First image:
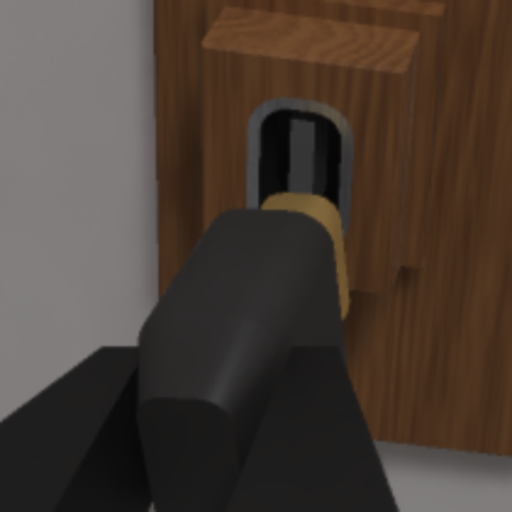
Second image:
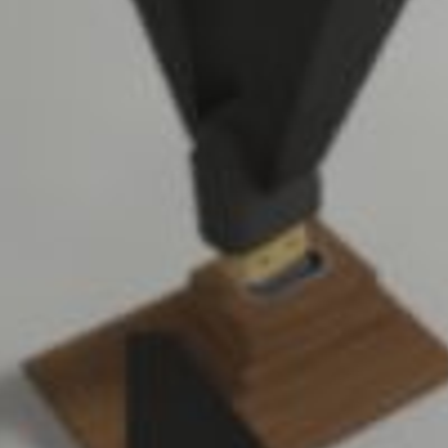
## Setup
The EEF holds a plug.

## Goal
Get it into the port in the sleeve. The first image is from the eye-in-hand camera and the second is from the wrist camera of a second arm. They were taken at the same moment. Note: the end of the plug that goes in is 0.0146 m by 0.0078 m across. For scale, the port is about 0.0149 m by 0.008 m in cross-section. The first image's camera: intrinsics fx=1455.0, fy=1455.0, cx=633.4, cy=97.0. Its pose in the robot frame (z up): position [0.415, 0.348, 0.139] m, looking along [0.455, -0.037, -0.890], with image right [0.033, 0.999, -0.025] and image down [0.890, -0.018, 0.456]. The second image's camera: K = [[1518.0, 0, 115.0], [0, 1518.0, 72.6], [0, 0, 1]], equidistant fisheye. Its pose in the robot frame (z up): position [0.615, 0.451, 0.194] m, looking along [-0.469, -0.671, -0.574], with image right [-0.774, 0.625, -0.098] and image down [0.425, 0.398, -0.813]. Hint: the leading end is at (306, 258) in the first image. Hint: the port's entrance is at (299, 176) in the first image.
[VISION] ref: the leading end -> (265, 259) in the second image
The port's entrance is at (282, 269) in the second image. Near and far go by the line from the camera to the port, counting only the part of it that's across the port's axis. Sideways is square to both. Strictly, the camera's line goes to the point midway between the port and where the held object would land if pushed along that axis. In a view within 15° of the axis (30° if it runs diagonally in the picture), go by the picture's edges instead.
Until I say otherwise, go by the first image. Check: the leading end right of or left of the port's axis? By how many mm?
Right, 3.7 mm

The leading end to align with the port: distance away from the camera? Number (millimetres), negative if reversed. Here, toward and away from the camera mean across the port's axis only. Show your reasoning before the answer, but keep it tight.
The first image: leading end at (306, 258), port at (299, 176)
The second image: leading end at (265, 259), port at (282, 269)
Let g be the gap along the axis, d the offset away from the first image's camera, and s the offset to the right in the first image
s ≈ 3.7 mm
In the first image it looks 6.9 mm out along the axis: 0.55 g + 0.84 d - 0.02 s = 6.9
In the second image it looks 1.9 mm out along the axis: 0.73 g - 0.18 d - 0.66 s = 1.9
Solving: g = 6.9 mm, d = 3.8 mm
Answer: -3.8

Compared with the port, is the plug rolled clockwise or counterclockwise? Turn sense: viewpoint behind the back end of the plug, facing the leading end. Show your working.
Across its leading end, its midline runs from (267, 256) to (346, 260)
Matched to the port, that would run from (266, 251) to (346, 264)
So it's rolled about 8° counterclockwise
Answer: Counterclockwise

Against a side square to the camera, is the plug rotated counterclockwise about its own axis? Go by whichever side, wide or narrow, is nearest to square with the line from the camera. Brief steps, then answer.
Across its leading end, its midline runs from (267, 256) to (346, 260)
Square to the camera, that would run from (269, 239) to (342, 276)
So it's rolled about 29° counterclockwise
Answer: Yes
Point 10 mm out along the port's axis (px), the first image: (274, 231)
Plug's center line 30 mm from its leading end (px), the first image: (193, 468)
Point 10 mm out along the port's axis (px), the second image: (280, 225)
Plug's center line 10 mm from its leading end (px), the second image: (260, 211)
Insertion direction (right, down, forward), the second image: [0.10, 0.81, 0.57]
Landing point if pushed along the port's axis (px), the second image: (266, 288)
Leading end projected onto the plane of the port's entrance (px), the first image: (321, 220)

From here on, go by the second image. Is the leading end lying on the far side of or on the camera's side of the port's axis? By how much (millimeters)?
Camera's side, 4.6 mm

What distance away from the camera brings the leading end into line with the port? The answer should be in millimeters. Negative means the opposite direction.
4.6

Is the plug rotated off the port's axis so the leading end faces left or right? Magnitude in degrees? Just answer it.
Right, 2 degrees
